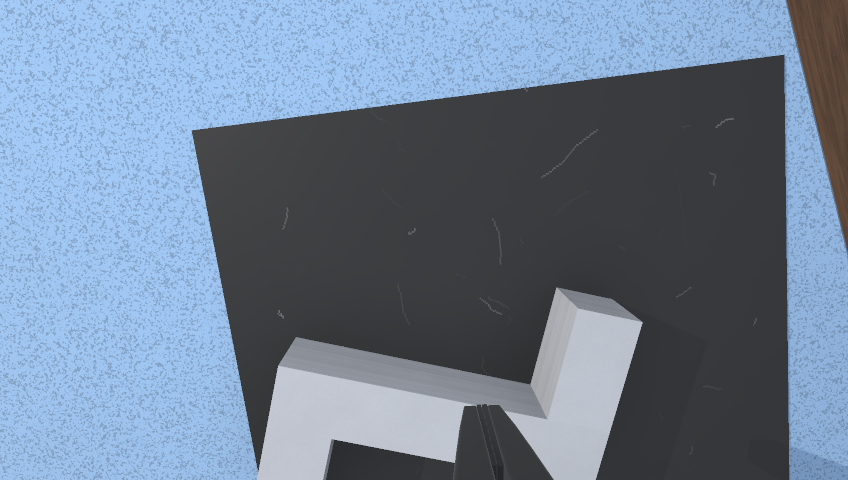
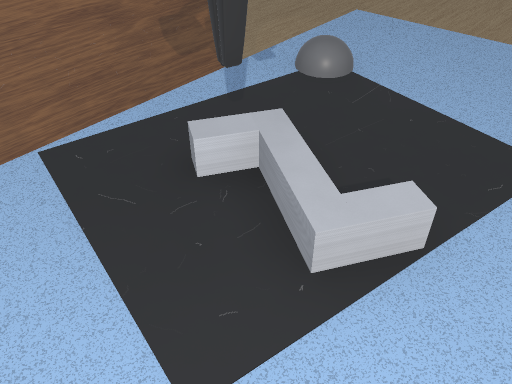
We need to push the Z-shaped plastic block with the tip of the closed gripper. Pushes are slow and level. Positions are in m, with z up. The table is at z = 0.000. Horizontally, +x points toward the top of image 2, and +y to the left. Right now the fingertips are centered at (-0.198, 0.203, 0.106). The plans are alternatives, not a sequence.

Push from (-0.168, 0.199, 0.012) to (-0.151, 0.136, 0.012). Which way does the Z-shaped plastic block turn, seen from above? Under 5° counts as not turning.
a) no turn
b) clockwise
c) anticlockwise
b

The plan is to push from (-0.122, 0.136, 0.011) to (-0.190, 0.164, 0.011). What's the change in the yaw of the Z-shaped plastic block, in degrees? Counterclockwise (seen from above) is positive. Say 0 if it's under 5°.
14

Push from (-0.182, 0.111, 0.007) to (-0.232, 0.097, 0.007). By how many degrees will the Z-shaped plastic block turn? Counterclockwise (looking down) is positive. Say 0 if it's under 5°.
-10

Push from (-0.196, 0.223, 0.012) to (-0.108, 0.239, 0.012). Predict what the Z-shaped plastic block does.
It slides, and turns clockwise by about 25° (seen from above).

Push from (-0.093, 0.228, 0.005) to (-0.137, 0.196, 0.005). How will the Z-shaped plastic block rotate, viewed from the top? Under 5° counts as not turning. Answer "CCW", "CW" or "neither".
neither

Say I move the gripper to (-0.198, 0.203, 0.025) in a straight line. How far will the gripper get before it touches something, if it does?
All the way
